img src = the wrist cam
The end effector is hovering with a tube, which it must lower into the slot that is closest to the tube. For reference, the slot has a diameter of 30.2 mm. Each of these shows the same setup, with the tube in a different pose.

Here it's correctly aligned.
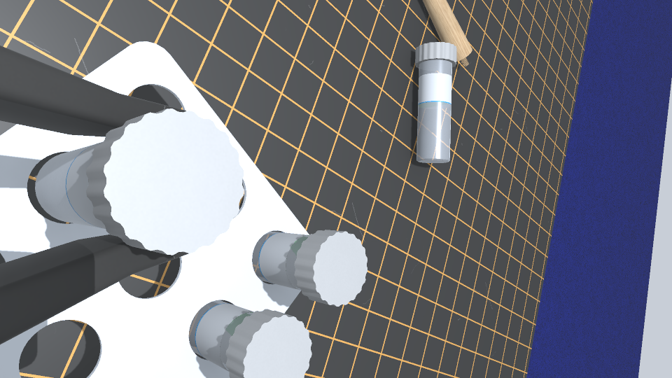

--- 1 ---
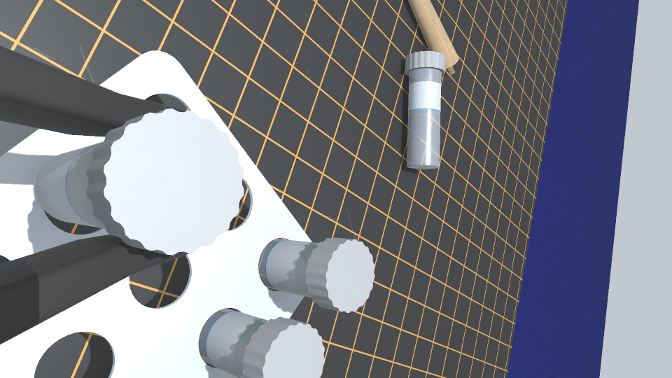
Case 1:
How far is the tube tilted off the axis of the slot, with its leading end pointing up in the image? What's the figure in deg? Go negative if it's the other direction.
0.0

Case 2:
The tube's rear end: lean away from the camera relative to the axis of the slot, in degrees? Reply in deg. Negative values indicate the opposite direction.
-3.6
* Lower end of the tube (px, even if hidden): (75, 187)
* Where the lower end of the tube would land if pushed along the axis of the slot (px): (72, 187)
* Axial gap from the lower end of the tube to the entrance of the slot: 3.9 mm

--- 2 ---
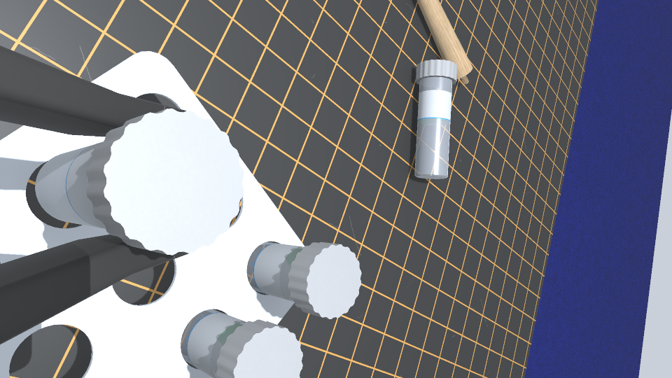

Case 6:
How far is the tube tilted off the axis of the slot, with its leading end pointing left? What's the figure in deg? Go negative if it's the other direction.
0.0

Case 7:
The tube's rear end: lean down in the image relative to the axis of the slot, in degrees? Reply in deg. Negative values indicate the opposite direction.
0.0
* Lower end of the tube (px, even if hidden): (75, 187)
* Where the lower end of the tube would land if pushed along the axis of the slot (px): (68, 187)

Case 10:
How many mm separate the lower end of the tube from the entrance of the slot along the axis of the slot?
Can't tell exactly when looking along the axis: about 0 to 16 mm. A look from the side would settle it.

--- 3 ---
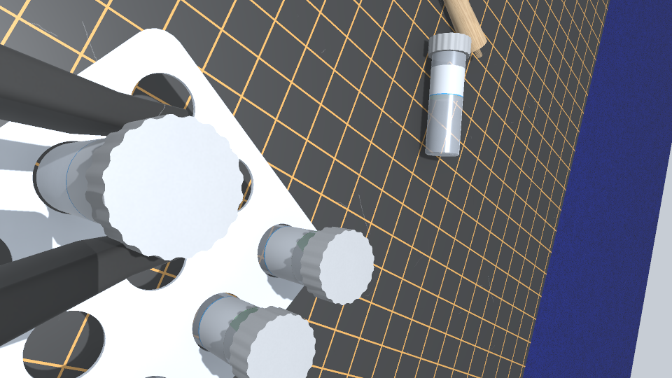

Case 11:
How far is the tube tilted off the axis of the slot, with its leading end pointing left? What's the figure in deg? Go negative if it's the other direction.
0.0

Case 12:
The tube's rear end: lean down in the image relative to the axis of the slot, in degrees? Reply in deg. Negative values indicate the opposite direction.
-0.1
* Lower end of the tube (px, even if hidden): (76, 178)
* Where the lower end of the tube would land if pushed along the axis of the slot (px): (74, 177)

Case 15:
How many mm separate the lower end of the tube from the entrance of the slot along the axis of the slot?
Can't tell exactly when looking along the axis: about 0 to 8 mm. A look from the side would settle it.

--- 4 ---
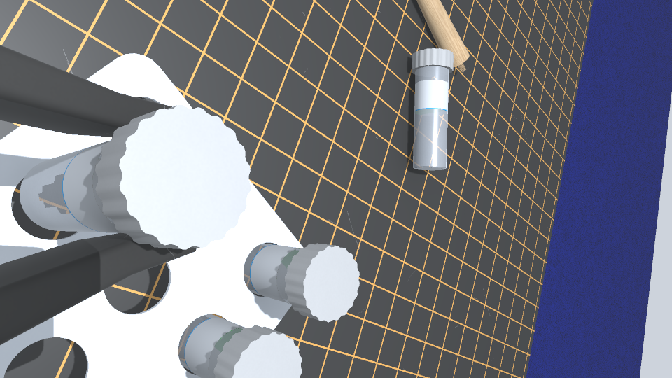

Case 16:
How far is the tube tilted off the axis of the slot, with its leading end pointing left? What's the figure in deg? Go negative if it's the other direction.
4.7

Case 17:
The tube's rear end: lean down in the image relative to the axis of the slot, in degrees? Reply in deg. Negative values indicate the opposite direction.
-2.4
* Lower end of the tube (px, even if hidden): (61, 194)
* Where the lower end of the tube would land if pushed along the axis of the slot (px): (54, 194)

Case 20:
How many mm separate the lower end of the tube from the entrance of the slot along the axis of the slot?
Can't tell exactly when looking along the axis: about 0 to 15 mm. A look from the side would settle it.
